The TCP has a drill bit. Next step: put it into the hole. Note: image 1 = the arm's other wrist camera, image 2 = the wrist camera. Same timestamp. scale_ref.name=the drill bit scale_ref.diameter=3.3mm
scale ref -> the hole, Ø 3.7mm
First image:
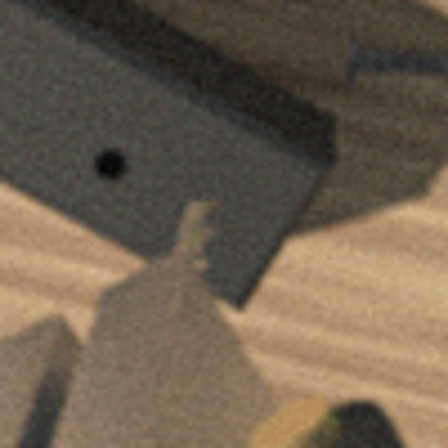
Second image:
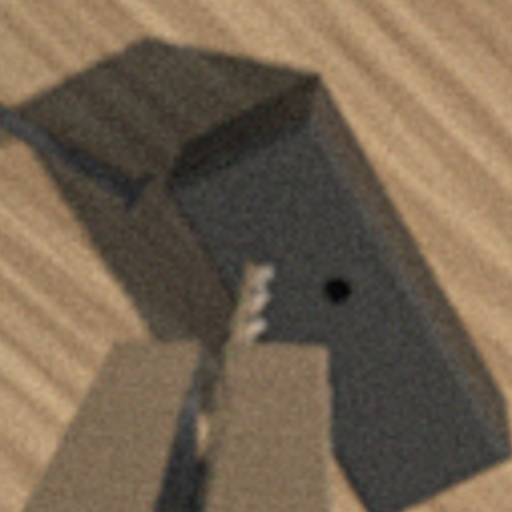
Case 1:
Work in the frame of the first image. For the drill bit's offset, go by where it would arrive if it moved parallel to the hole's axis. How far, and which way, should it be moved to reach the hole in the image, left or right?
10.0 mm left
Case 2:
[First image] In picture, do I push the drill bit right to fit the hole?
No
